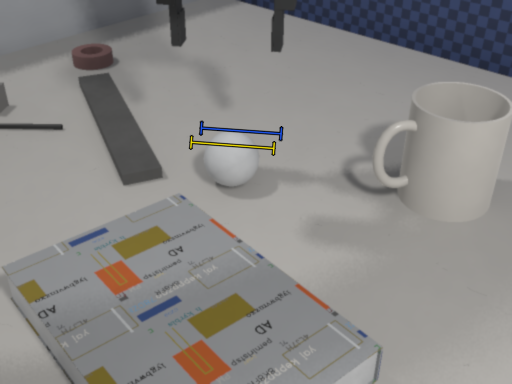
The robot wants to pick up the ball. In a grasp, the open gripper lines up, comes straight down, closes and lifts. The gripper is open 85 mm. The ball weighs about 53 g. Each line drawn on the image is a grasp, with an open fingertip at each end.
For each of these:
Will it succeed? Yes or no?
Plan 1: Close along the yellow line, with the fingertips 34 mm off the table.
Yes
